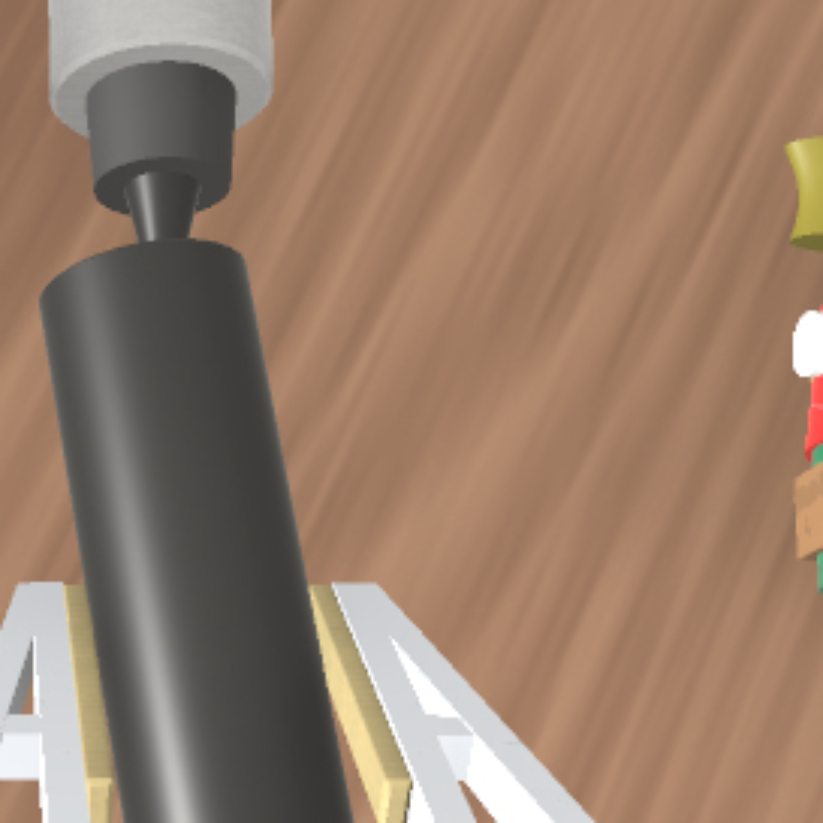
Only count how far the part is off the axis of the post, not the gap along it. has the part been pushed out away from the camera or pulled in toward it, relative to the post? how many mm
pulled in toward the camera, 11.8 mm

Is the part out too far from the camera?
No

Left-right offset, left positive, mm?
2.2 mm

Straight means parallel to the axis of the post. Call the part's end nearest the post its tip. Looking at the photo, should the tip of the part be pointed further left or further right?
It should be pointed further right.

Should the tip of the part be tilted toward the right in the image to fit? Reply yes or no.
yes
